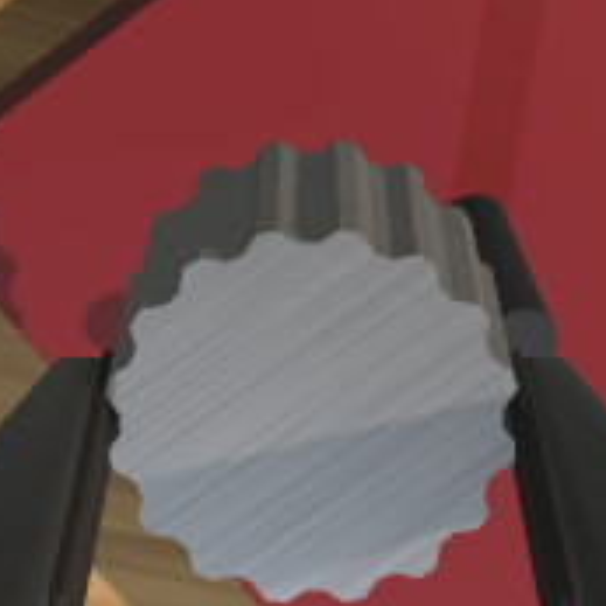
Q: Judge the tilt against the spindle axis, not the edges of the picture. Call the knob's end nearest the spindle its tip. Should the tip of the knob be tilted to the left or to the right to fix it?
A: The tip should be tilted to the left.
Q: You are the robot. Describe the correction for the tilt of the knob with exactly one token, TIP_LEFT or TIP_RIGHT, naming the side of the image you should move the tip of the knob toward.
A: TIP_LEFT
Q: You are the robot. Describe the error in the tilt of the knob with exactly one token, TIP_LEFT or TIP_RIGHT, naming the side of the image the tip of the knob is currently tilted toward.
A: TIP_RIGHT
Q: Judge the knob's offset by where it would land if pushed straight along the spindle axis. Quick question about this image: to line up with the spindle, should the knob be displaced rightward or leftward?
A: It should be displaced rightward.
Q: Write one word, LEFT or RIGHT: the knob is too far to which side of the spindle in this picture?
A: LEFT
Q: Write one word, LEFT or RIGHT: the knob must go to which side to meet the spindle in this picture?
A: RIGHT
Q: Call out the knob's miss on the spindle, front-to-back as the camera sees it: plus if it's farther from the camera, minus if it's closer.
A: -9.0 mm
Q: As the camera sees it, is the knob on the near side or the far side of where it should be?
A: the near side
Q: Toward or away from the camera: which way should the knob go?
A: Away from the camera
